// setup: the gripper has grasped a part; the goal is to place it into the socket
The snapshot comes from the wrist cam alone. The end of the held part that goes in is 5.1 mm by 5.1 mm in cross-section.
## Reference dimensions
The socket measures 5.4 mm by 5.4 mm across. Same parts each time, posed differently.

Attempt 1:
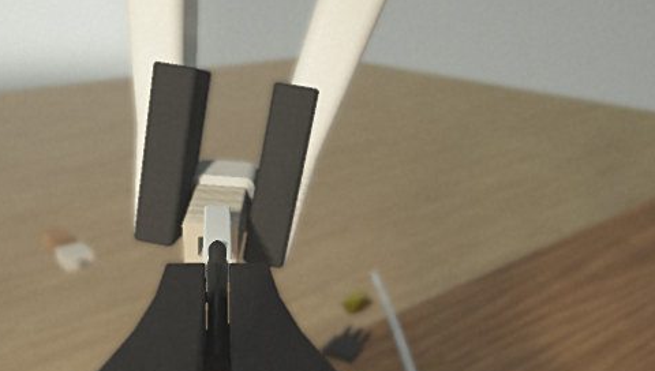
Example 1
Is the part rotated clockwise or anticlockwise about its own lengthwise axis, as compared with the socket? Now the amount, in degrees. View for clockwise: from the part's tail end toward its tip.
0°
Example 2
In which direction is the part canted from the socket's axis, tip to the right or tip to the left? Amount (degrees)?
Left, 8°
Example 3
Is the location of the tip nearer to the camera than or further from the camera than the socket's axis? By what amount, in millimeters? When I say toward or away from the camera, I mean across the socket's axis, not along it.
Nearer, 10.1 mm
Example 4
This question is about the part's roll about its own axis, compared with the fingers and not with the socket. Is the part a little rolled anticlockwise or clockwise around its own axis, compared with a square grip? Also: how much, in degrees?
0°
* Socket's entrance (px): (210, 247)
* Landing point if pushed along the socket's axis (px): (219, 207)

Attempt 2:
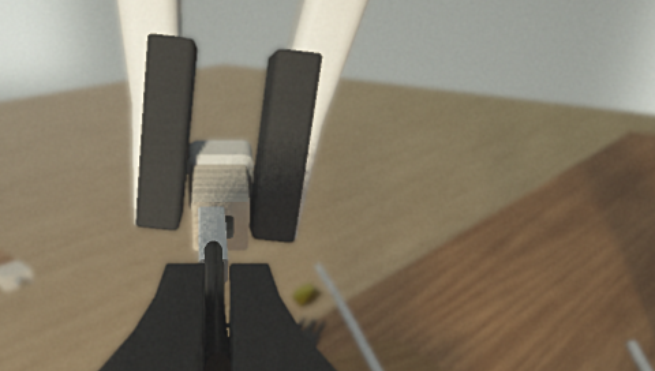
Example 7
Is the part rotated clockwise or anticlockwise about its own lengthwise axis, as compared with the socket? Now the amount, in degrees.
0°
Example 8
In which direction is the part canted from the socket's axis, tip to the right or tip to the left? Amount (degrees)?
Left, 2°
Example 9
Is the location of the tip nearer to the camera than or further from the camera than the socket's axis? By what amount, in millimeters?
Nearer, 3.1 mm
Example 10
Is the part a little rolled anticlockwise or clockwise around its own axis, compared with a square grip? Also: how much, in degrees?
0°
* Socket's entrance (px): (220, 227)
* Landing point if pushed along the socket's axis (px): (211, 213)

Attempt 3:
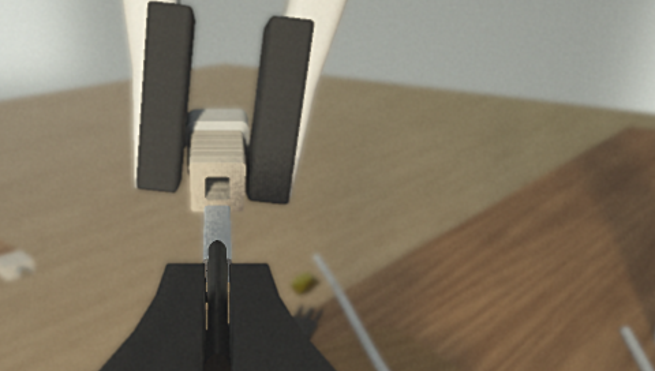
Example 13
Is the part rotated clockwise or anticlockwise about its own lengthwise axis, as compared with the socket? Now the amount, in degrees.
0°
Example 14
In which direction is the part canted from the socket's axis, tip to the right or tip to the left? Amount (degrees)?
0°
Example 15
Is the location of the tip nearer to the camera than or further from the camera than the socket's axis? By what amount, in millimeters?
0.0 mm
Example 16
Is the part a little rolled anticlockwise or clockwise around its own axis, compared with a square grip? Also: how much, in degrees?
0°
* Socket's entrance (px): (217, 188)
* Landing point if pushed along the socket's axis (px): (217, 188)

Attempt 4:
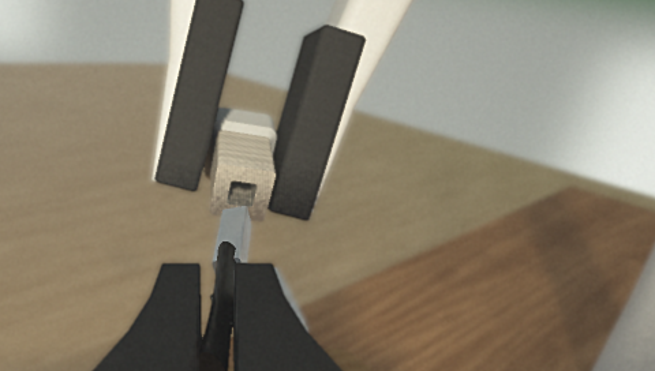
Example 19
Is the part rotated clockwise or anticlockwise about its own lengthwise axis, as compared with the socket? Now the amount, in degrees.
Anticlockwise, 23°
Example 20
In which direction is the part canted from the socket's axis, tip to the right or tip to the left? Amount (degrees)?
Right, 6°
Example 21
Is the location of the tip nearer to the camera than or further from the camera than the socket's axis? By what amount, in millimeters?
Further, 2.4 mm
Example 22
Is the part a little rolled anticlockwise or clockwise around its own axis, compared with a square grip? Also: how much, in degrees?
Anticlockwise, 14°
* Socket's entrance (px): (241, 194)
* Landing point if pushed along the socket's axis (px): (236, 205)

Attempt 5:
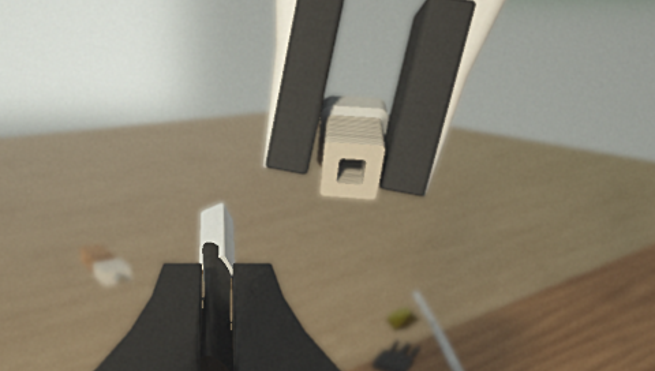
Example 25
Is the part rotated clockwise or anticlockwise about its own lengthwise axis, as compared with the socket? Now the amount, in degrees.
Anticlockwise, 26°
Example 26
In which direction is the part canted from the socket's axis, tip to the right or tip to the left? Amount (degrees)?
Left, 10°
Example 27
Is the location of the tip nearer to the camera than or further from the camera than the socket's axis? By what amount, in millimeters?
Further, 8.6 mm
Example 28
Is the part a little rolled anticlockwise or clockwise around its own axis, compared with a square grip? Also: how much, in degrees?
Anticlockwise, 26°
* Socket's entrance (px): (351, 171)
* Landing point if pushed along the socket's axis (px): (227, 189)

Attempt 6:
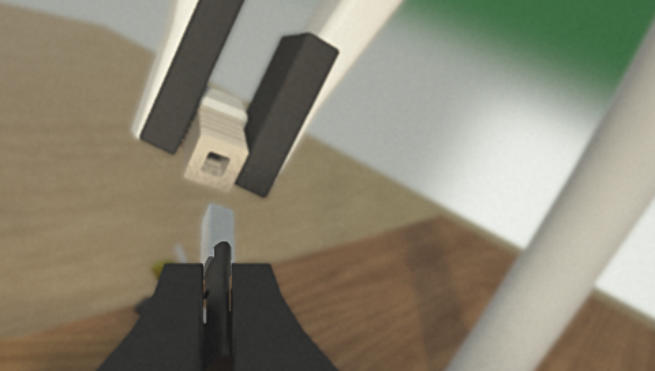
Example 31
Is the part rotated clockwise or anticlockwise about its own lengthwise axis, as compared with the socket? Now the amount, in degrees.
Anticlockwise, 2°
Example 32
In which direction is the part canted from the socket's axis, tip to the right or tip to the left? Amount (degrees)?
Right, 3°
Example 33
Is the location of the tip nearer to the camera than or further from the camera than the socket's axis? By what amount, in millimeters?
Nearer, 1.5 mm
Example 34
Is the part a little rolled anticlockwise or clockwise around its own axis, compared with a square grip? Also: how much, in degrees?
Clockwise, 21°
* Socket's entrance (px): (215, 164)
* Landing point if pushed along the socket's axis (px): (210, 159)

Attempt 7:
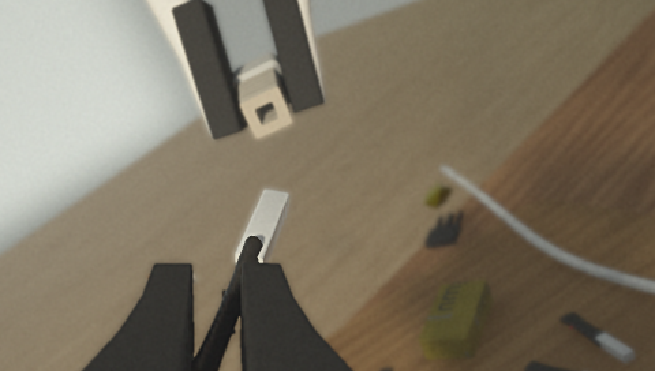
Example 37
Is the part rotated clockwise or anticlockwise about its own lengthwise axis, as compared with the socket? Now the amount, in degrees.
Clockwise, 26°
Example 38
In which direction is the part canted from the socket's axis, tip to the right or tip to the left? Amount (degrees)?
Right, 20°
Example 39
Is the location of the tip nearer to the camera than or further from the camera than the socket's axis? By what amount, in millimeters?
Nearer, 9.3 mm
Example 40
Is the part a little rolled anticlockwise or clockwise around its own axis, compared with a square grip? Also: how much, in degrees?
Anticlockwise, 2°
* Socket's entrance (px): (266, 113)
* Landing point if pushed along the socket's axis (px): (258, 81)

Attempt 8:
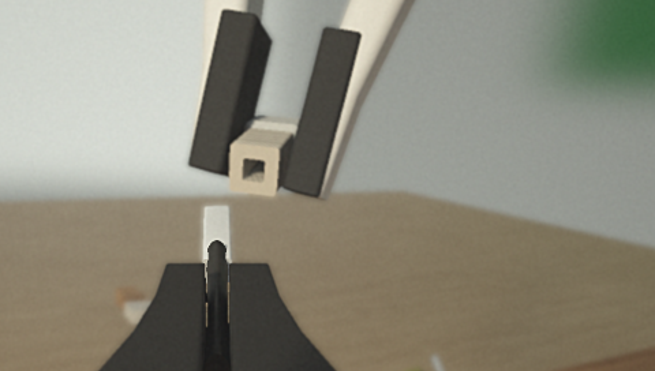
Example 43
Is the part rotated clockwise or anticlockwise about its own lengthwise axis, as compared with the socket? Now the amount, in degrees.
Anticlockwise, 1°
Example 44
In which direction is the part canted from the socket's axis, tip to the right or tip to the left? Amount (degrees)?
Left, 17°
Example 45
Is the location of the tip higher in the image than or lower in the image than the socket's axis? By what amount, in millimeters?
Lower, 1.2 mm
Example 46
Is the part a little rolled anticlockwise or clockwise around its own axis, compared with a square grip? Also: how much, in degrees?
Anticlockwise, 1°
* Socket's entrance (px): (253, 170)
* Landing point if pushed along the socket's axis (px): (253, 175)
